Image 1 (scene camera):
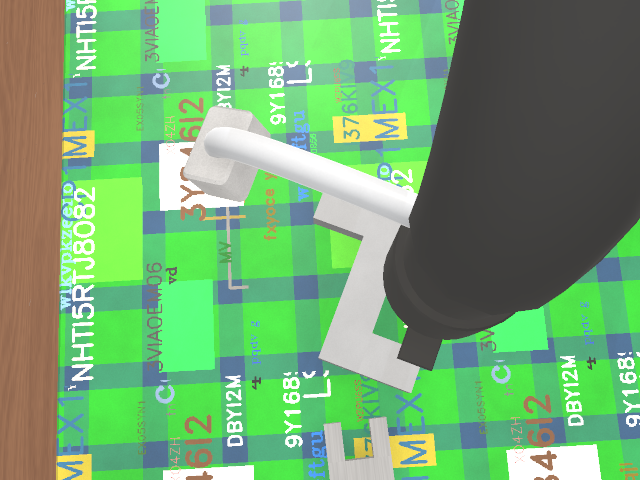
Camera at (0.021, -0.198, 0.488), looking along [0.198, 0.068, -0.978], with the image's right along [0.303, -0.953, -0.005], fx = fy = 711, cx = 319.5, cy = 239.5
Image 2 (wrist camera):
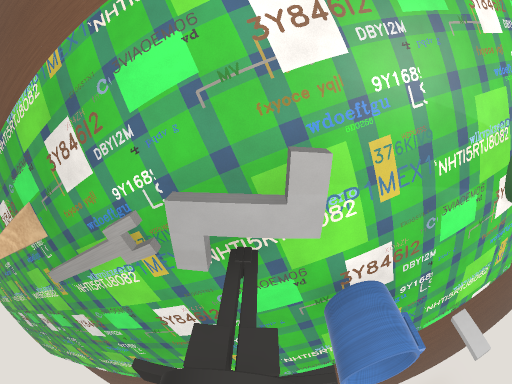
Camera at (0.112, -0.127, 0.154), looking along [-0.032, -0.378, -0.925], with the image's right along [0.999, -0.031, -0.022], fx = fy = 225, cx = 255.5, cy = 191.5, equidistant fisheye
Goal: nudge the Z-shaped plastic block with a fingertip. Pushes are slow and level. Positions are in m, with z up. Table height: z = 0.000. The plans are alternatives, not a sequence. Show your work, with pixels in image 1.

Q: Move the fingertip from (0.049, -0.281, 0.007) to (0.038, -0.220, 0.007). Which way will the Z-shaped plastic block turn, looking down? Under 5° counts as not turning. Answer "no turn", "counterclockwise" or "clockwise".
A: Center of mass: (367, 285)
Path: (456, 391) to (362, 378)
Looking along the push, its line passes 0.062 m left of the center of mass.
Pushing on the left turns it clockwise.
Answer: clockwise

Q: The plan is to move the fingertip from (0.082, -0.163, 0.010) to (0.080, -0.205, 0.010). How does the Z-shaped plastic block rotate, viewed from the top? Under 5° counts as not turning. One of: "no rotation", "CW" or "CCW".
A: Center of mass: (367, 285)
Path: (302, 288) to (360, 310)
Looking along the push, its line passes 0.017 m right of the center of mass.
Pushing on the right turns it counterclockwise.
Answer: CCW

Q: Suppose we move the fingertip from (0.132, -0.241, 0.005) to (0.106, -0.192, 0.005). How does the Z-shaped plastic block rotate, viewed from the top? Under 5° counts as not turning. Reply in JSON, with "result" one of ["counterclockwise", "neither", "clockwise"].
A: Center of mass: (367, 285)
Path: (432, 255) to (353, 269)
Looking along the push, its line passes 0.013 m right of the center of mass.
Pushing on the right turns it counterclockwise.
Answer: {"result": "counterclockwise"}

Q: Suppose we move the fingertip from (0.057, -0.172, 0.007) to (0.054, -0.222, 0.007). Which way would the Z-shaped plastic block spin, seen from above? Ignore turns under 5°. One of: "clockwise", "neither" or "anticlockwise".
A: Center of mass: (367, 285)
Path: (303, 328) to (372, 355)
Looking along the push, its line passes 0.042 m right of the center of mass.
Pushing on the right turns it counterclockwise.
Answer: anticlockwise
